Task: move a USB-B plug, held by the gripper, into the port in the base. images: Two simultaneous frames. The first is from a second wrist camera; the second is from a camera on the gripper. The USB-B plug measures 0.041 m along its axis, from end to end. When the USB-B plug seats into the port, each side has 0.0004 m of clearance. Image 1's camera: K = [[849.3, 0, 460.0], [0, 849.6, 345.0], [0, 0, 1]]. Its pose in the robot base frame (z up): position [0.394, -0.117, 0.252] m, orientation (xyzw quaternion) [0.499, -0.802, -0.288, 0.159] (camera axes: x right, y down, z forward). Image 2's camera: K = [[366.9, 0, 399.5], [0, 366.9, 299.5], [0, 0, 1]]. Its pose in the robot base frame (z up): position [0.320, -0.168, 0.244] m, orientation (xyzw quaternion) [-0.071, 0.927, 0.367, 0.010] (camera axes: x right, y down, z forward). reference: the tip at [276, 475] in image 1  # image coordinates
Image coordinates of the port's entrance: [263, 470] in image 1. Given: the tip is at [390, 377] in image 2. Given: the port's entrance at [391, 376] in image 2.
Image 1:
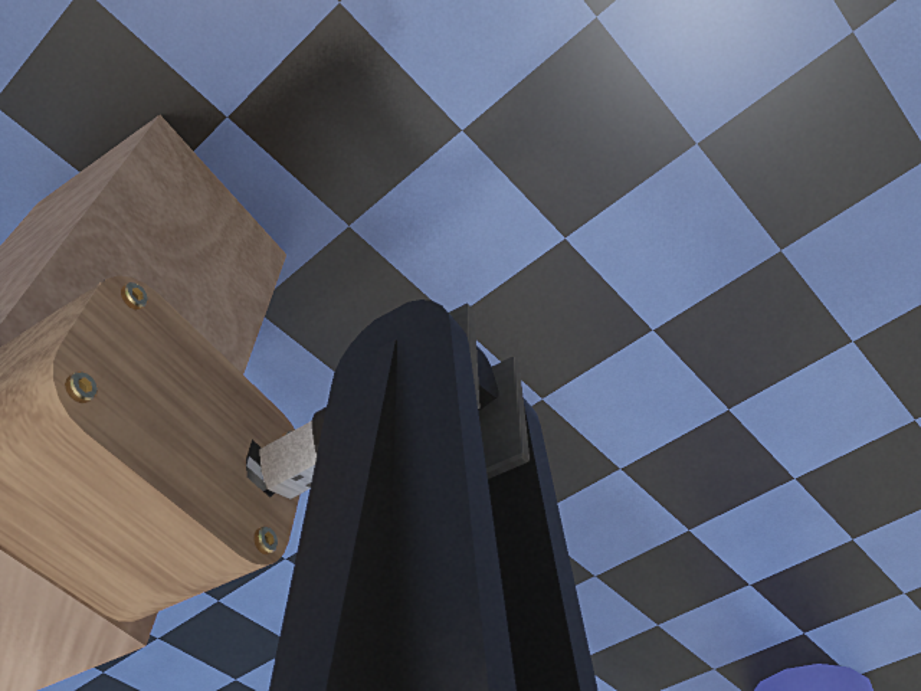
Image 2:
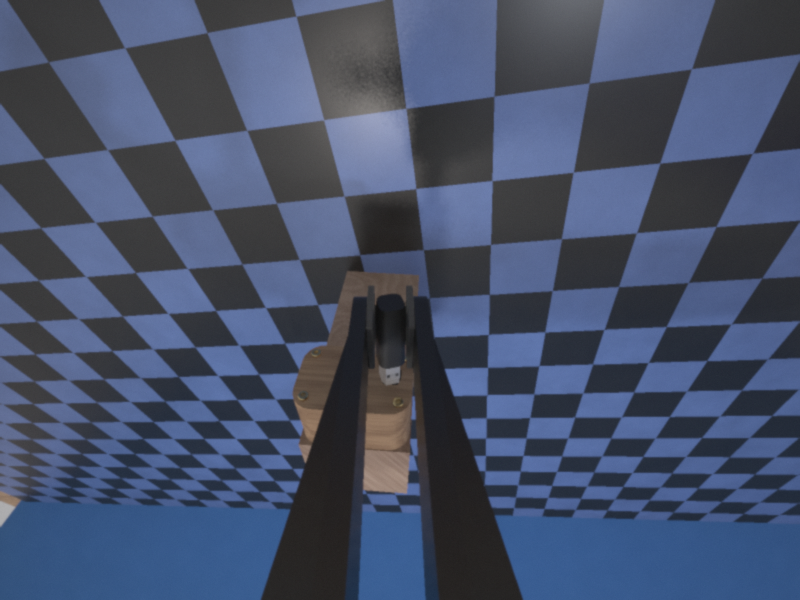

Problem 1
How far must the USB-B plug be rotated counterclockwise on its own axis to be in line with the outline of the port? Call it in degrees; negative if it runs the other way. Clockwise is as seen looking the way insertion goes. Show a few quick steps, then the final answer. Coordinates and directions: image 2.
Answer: Across its tip, its midline runs from [381, 379] to [399, 375]
Matched to the port, that would run from [380, 377] to [399, 378]
So it's rolled about 20° counterclockwise
So: -20

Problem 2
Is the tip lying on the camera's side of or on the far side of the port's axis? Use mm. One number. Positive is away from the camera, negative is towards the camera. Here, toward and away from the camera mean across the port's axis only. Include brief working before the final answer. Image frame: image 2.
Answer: Image 2: tip at [390, 377], port at [391, 376]
Image 1: tip at [276, 475], port at [263, 470]
Let g be the gap along the axis, d the offset away from image 2's camera, and s the offset to the right in image 2
s ≈ -0.4 mm
In image 2 it looks -0.4 mm out along the axis: 0.58 g + 0.82 d = -0.4
In image 1 it looks 1.5 mm out along the axis: 0.8 g + 0.45 d + 0.38 s = 1.5
Solving: g = 3.9 mm, d = -3.2 mm
So: -3.2

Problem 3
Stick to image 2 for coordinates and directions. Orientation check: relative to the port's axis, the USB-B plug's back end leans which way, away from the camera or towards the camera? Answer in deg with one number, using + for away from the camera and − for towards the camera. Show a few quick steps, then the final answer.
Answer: If it were straight, the USB-B plug would be seen about 35° from end-on
It's seen about 39° from end-on
Its back end leans 39 - 35 = 4° away from the camera, so its tip points towards the camera
So: 4
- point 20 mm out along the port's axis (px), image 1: [354, 427]
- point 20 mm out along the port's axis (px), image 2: [391, 347]
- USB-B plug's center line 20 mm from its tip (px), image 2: [390, 344]
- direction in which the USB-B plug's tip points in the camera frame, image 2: [-0.02, 0.78, 0.63]
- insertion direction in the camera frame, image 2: [-0.01, 0.73, 0.68]
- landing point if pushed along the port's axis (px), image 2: [390, 382]
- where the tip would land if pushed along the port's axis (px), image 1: [259, 483]

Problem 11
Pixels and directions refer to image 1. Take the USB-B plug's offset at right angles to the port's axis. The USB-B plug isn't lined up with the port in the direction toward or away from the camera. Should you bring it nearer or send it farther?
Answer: Farther

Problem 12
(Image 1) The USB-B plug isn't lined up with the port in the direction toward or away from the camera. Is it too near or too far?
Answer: Too near
